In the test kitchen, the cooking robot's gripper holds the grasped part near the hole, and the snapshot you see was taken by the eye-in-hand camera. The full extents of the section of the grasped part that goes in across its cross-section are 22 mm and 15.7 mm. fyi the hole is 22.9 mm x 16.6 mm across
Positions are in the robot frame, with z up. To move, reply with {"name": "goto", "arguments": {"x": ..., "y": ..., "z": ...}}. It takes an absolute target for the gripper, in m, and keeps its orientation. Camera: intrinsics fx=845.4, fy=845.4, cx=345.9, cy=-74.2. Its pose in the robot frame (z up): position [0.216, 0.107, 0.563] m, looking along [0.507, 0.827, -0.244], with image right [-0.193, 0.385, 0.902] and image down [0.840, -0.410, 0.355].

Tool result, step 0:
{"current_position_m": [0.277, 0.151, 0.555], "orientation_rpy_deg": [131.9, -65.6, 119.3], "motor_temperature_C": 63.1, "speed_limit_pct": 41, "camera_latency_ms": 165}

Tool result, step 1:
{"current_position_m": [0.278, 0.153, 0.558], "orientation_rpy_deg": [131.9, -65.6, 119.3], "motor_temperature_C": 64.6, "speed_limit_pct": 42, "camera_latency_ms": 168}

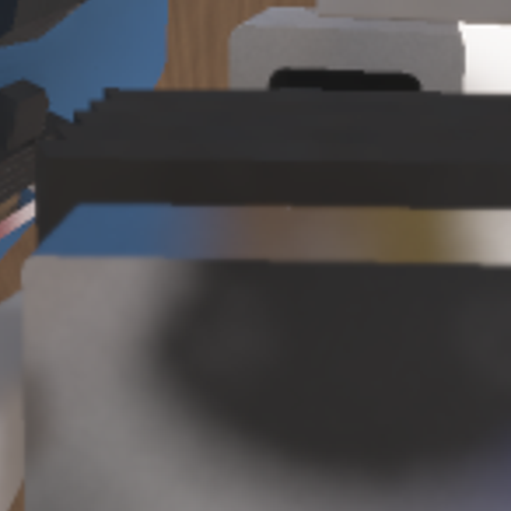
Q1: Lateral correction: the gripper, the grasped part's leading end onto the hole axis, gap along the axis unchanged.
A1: {"name": "goto", "arguments": {"x": 0.278, "y": 0.153, "z": 0.558}}
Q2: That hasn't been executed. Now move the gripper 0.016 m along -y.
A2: {"name": "goto", "arguments": {"x": 0.278, "y": 0.137, "z": 0.558}}
